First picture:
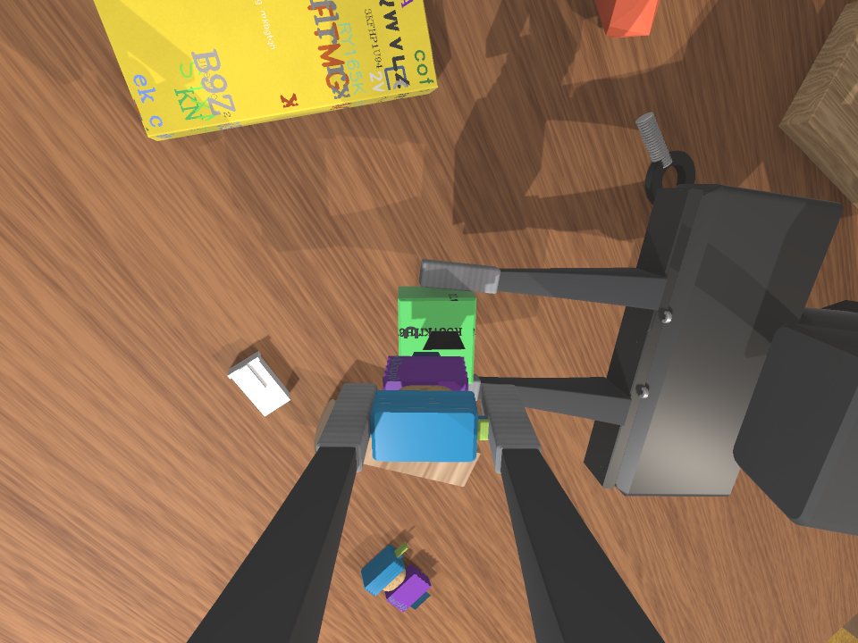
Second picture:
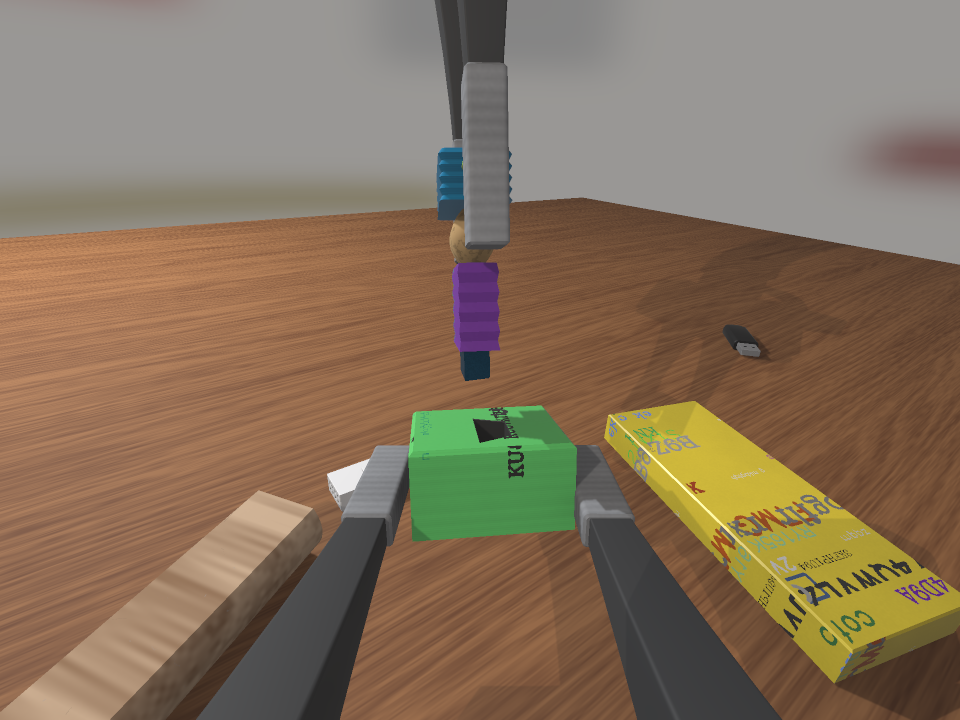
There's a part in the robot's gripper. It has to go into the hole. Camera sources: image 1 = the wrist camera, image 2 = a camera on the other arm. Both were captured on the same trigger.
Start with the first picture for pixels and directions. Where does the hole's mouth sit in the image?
(444, 340)
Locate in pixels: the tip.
(426, 359)
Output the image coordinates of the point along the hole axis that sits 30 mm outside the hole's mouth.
(453, 374)
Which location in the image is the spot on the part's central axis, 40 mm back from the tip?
(424, 419)
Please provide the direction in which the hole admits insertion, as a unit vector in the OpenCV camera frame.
[-0.06, -0.31, 0.95]
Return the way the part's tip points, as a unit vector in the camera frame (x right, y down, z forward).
[0.01, -0.31, 0.95]
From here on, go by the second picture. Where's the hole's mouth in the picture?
(492, 429)
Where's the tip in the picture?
(475, 375)
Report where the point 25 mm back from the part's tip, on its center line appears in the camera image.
(472, 269)
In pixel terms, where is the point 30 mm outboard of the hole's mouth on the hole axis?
(490, 296)
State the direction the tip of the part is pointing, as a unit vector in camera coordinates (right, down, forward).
[0.02, 0.99, 0.13]
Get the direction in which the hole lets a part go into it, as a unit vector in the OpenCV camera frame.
[0.02, 0.98, 0.19]
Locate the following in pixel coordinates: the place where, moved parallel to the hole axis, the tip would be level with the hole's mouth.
(476, 419)
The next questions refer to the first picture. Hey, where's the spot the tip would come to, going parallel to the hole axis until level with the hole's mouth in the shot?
(424, 347)
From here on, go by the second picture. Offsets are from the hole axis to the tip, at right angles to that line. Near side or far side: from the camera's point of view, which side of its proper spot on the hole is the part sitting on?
Far side
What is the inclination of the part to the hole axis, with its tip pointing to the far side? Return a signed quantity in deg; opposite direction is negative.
-4
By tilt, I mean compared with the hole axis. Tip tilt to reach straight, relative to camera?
4° away from the camera.
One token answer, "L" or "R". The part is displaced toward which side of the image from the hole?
L
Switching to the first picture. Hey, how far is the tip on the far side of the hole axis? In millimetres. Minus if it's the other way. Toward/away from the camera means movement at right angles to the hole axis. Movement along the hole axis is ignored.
1.5
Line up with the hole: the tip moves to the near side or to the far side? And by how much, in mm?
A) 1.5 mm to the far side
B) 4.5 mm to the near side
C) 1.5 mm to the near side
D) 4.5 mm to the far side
C
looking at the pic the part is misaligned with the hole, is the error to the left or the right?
to the left
